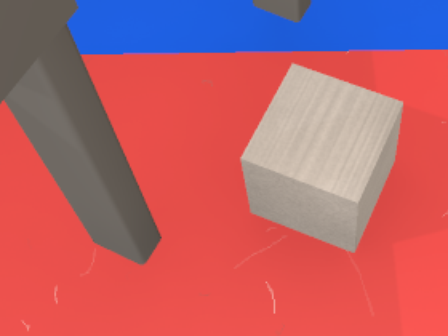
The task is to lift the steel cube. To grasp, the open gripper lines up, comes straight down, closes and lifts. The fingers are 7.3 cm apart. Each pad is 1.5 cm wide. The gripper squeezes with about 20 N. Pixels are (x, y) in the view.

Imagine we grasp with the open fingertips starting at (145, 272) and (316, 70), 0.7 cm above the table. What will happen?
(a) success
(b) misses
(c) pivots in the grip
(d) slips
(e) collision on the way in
d
